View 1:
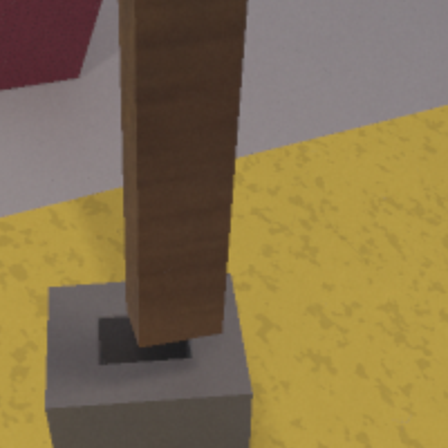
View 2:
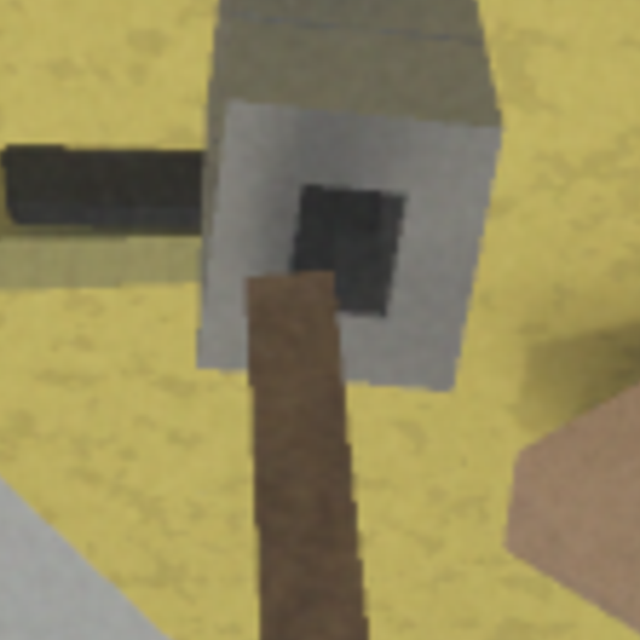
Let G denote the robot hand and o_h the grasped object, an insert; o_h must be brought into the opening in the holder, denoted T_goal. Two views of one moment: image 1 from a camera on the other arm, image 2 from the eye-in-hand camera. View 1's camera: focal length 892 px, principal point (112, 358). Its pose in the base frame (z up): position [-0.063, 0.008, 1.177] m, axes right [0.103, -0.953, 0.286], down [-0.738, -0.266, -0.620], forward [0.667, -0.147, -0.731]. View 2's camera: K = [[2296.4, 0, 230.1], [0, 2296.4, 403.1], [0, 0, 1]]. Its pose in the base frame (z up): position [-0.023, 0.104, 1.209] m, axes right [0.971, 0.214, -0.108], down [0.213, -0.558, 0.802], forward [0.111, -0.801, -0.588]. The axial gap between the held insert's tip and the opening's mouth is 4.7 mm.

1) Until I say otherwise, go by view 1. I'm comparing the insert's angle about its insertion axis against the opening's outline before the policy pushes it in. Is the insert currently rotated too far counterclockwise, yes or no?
Yes.
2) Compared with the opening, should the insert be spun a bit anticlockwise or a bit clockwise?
clockwise
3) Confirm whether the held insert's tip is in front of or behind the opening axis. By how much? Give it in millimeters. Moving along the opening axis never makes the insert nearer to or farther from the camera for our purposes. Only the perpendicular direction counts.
In front, 3 mm
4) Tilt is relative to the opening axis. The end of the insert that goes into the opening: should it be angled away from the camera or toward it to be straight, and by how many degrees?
Away from the camera, 2°
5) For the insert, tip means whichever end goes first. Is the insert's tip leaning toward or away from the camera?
It's leaning toward the camera.
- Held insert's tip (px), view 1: (173, 322)
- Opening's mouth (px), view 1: (143, 336)
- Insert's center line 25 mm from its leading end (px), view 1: (179, 77)
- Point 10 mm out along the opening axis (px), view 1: (138, 261)
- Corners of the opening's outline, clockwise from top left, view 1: (98, 317), (185, 310), (191, 357), (99, 363)
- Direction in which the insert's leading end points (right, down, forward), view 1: [0.03, 0.71, 0.70]
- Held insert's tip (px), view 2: (292, 324)
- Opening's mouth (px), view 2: (344, 252)
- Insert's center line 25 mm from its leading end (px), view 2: (310, 581)
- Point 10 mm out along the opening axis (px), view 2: (350, 333)
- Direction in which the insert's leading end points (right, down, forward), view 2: [-0.02, -0.59, 0.81]
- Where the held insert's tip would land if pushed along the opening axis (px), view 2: (291, 286)
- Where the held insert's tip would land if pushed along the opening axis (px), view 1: (174, 356)
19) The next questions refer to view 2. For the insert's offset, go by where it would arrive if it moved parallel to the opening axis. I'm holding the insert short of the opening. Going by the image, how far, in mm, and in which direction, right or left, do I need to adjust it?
4 mm, right
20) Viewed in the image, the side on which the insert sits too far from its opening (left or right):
Left
